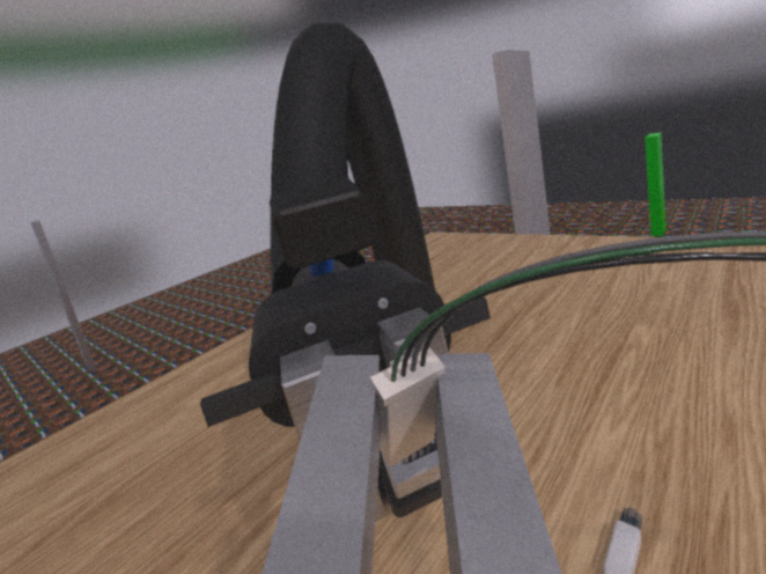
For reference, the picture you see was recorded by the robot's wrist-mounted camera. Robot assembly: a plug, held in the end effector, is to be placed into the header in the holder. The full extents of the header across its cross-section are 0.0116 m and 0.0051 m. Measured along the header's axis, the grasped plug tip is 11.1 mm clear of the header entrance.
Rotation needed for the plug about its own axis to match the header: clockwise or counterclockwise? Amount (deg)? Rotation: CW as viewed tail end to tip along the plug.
8° clockwise

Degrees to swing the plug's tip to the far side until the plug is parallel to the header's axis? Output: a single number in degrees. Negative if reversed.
7

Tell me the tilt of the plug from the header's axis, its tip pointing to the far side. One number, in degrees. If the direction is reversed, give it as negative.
-7

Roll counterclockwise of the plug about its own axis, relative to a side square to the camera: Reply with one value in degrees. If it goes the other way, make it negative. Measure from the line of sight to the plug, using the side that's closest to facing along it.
32

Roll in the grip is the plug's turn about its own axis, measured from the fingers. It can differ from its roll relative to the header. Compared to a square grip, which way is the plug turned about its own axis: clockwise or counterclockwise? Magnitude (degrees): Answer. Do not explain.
30° counterclockwise

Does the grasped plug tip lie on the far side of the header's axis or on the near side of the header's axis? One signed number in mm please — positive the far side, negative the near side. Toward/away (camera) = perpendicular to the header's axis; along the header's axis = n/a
-4.0

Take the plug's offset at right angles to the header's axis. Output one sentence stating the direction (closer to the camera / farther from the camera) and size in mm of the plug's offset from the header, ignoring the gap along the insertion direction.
The plug is 4.0 mm closer to the camera.

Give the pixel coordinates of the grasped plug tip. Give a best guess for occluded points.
[407, 444]

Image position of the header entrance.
[421, 444]

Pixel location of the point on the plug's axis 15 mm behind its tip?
[407, 404]

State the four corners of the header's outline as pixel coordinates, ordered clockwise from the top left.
[394, 443], [438, 424], [448, 444], [403, 466]

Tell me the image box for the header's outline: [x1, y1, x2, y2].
[394, 424, 448, 466]

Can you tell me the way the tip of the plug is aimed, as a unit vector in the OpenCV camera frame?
[0.00, 0.82, 0.58]

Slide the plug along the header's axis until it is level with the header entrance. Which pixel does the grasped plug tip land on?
[407, 462]

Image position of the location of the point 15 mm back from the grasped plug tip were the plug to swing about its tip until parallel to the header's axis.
[406, 414]
